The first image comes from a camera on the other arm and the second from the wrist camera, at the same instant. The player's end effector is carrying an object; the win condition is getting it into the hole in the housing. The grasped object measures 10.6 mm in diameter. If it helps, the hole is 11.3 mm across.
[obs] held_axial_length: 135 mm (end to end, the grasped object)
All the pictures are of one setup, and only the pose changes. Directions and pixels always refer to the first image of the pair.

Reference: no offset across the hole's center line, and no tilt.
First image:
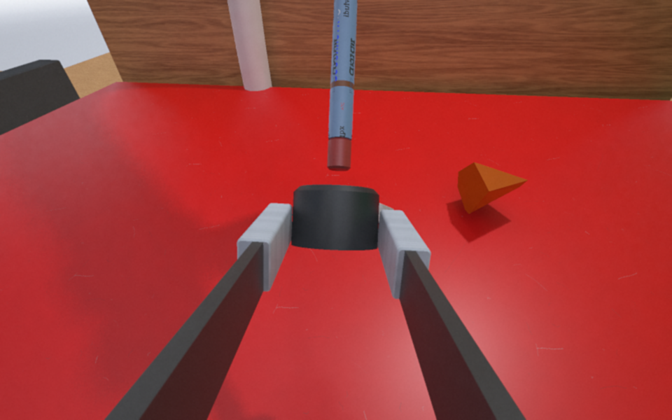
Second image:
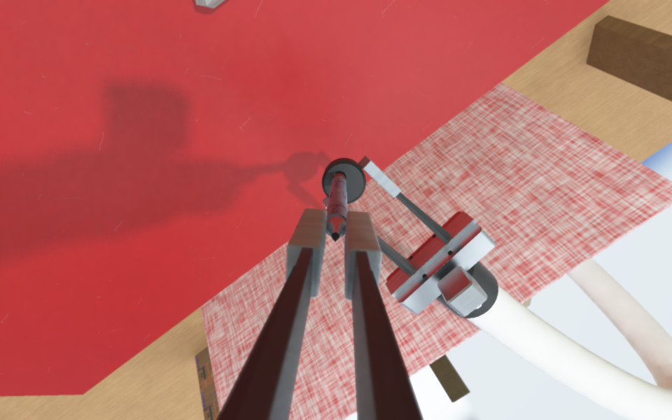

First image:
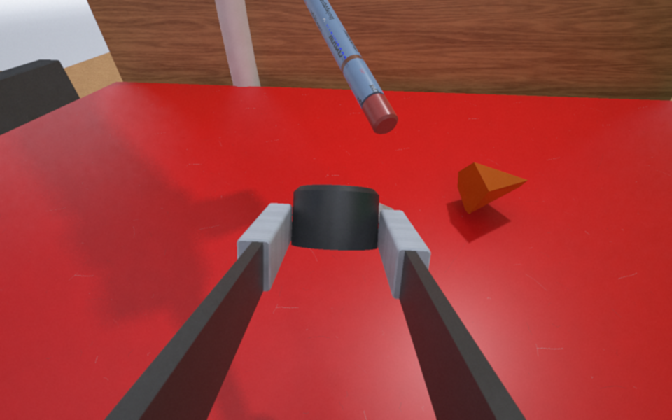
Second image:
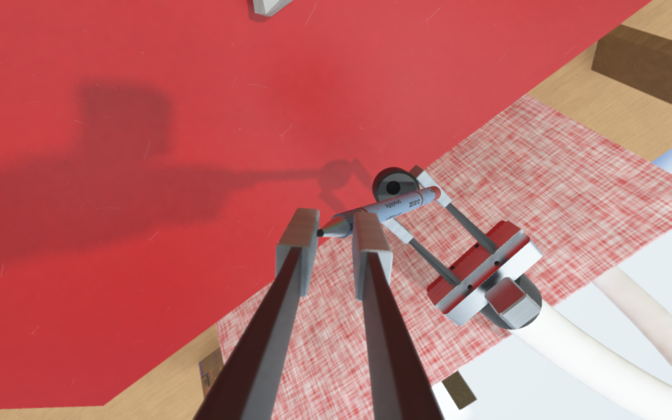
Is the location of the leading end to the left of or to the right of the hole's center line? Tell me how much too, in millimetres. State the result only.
right, 19.1 mm

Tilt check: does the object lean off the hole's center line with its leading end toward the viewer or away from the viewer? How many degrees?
toward, 26 degrees

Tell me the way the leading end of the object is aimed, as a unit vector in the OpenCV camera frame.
[0.33, 0.82, -0.47]

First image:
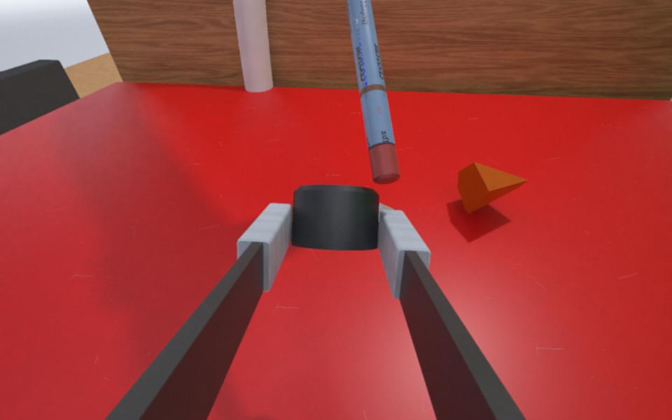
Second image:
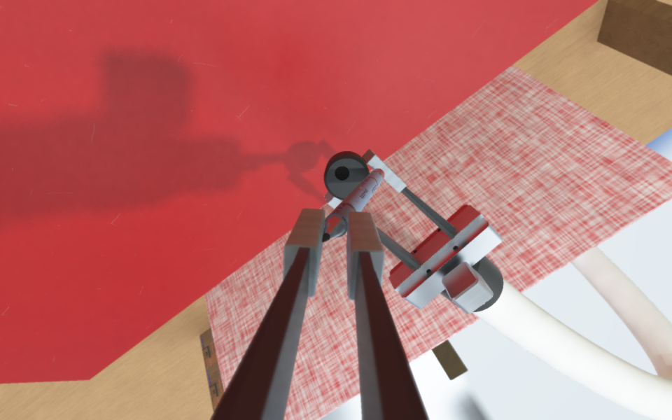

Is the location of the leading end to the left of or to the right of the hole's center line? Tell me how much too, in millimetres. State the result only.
right, 19.8 mm

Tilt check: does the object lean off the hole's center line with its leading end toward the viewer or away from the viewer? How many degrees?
toward, 11 degrees

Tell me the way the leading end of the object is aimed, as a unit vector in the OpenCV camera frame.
[0.12, 0.97, -0.23]

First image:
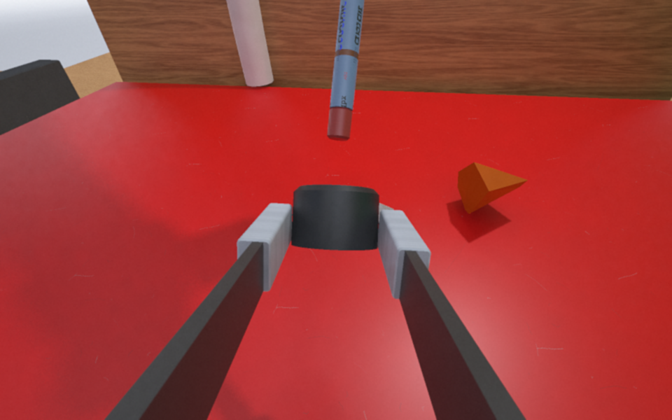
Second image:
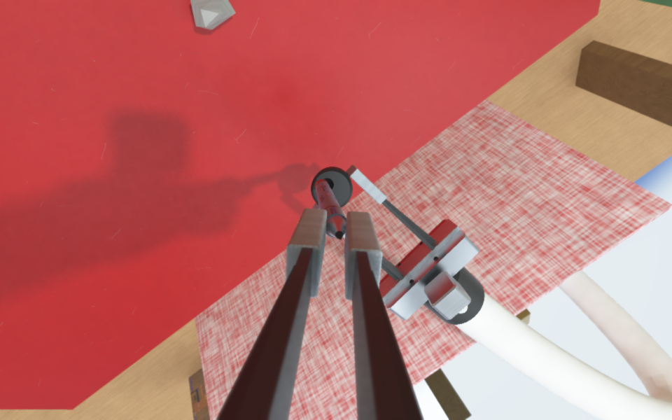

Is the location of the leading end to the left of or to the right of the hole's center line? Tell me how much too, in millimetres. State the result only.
left, 0.8 mm

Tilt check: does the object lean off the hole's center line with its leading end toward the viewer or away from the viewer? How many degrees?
away, 5 degrees

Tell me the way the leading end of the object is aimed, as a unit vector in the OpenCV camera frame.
[-0.10, 0.99, 0.06]
